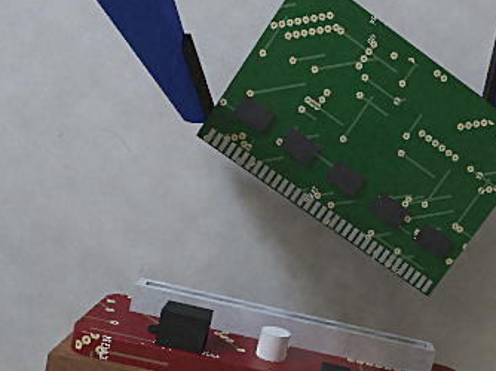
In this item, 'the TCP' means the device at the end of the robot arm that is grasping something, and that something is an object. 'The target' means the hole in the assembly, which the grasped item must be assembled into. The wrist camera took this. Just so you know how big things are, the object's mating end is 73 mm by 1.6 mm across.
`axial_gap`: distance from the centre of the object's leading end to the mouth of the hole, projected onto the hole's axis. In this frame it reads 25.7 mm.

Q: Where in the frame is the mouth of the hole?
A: (289, 314)
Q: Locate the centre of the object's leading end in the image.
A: (315, 217)
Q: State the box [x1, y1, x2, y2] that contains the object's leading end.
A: [200, 138, 423, 293]
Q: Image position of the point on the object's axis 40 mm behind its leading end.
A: (405, 88)
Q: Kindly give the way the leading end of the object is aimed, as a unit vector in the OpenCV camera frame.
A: [-0.58, 0.80, 0.14]
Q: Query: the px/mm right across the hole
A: 3.9
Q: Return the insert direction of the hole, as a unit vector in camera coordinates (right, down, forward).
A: [-0.25, 0.95, 0.19]
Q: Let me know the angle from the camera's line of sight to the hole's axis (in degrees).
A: 74°
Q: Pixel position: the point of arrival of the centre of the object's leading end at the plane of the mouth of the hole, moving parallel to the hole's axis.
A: (292, 310)
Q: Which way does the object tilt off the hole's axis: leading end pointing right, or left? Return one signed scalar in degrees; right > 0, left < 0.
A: -21
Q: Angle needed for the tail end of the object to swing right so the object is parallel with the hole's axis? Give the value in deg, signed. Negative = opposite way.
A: -21
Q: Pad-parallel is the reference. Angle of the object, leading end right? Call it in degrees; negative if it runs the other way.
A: -38
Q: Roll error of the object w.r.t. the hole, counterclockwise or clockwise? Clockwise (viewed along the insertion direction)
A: Clockwise
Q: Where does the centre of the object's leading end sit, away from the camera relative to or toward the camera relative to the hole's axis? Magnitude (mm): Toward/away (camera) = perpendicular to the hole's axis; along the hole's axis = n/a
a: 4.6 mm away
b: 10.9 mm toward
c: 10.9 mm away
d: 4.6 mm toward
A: a
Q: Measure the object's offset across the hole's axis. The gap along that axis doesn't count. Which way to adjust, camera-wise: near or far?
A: Near.
